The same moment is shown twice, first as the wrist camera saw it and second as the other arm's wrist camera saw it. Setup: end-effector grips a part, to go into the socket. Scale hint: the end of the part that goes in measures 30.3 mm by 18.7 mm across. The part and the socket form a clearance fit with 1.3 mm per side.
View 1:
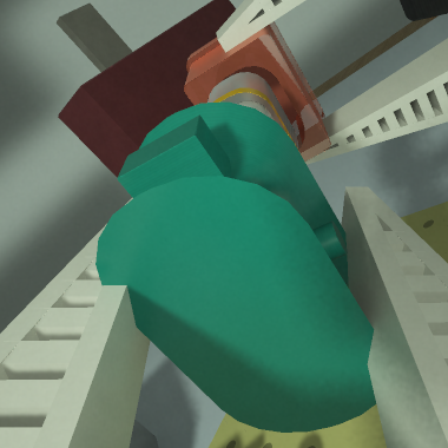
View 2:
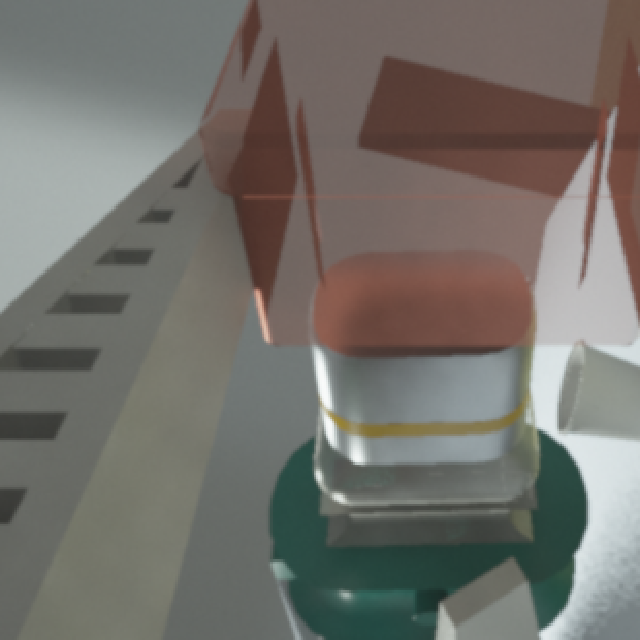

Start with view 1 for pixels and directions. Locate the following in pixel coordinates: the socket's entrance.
(260, 118)
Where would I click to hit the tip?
(253, 122)
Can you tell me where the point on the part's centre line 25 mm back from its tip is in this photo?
(254, 163)
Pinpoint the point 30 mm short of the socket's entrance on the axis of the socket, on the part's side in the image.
(264, 163)
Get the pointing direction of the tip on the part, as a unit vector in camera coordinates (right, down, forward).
[0.00, -0.56, 0.83]
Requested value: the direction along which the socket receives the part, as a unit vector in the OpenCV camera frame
[-0.01, -0.55, 0.84]
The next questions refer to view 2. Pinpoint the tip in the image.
(422, 300)
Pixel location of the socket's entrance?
(452, 247)
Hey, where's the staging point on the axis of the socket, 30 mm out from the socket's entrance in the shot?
(452, 389)
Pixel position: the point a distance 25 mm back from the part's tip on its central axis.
(426, 405)
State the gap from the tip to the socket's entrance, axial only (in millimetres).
10.5
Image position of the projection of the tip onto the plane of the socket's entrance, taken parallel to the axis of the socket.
(420, 245)
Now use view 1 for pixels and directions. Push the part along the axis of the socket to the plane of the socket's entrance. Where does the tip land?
(252, 109)
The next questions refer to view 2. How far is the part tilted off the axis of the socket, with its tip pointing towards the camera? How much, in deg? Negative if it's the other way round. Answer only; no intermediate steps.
1.1
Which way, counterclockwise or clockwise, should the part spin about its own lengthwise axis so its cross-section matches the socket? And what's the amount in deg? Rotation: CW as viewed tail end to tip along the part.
1.5 degrees counterclockwise
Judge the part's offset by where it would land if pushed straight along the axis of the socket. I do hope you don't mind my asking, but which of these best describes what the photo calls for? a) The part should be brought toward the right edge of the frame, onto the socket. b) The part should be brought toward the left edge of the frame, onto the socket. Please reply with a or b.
a
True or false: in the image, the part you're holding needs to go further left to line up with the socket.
False
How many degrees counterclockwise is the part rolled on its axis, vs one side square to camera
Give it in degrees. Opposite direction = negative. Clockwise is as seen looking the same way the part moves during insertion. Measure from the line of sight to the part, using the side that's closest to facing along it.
1.7
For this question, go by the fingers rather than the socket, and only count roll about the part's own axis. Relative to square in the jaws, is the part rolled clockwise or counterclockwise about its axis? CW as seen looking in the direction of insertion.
counterclockwise
